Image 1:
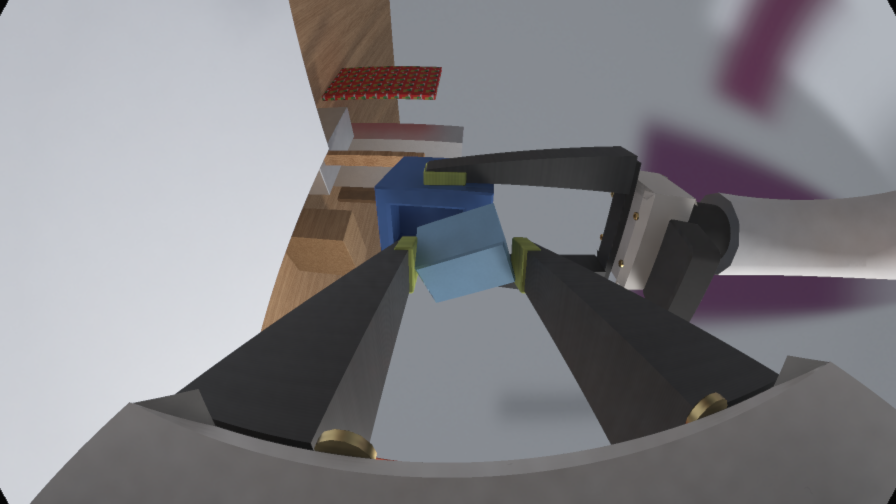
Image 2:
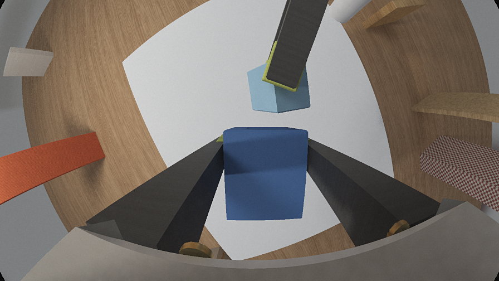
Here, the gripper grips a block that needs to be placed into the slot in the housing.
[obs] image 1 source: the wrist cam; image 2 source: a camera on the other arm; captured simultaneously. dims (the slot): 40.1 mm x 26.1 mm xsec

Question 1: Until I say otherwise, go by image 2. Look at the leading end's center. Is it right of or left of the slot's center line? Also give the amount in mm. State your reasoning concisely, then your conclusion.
Leading end at [279, 108], slot at [265, 127]
Gap along the axis ≈ 13.8 mm
Pushed straight in, it lands at [279, 129]
Its miss has a component of 13.4 px right
Scale that way ≈ 1.34 px/mm
Offset = 13.4 / 1.34 = 10.0 mm
So: right, 10.0 mm

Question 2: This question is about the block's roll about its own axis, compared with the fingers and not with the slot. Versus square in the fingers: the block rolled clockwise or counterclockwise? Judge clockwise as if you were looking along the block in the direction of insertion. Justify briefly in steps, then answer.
Across its leading end, its midline runs from [264, 111] to [292, 106]
Square in the fingers, that would run from [262, 111] to [295, 107]
So it's rolled about 21° counterclockwise
So: counterclockwise

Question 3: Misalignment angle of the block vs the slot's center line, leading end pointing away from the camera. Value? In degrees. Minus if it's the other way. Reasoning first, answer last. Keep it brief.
If it were straight, the block would be seen about 94° from end-on
It's seen about 84° from end-on
Its rear end leans 94 - 84 = 10° towards the camera, so its leading end points away from the camera
So: 10

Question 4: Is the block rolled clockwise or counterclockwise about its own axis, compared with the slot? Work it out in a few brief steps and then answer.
Across its leading end, its midline runs from [264, 111] to [292, 106]
Matched to the slot, that would run from [262, 111] to [294, 107]
So it's rolled about 21° counterclockwise
So: counterclockwise

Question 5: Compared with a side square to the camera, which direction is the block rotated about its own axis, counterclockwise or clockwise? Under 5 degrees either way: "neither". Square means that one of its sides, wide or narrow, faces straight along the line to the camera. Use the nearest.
counterclockwise

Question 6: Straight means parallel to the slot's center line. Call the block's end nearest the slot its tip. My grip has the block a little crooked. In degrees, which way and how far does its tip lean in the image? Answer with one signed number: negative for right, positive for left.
-7°

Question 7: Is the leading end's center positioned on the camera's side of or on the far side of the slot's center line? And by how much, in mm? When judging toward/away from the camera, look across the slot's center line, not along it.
camera's side, 20.7 mm

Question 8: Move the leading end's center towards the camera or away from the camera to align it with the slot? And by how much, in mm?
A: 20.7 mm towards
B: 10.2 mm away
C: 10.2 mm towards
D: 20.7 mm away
D
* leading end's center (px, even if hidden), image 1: [462, 233]
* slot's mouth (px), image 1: [425, 230]
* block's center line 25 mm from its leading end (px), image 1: [466, 268]
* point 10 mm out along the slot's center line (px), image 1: [421, 239]
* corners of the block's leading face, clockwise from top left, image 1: [419, 227], [492, 203], [503, 239], [437, 259]
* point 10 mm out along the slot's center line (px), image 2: [265, 115]
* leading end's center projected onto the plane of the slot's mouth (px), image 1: [465, 220]

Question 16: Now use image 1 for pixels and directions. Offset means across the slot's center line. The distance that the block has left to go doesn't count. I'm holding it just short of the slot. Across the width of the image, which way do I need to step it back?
To the left.

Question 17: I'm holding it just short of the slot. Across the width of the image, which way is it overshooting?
To the right.
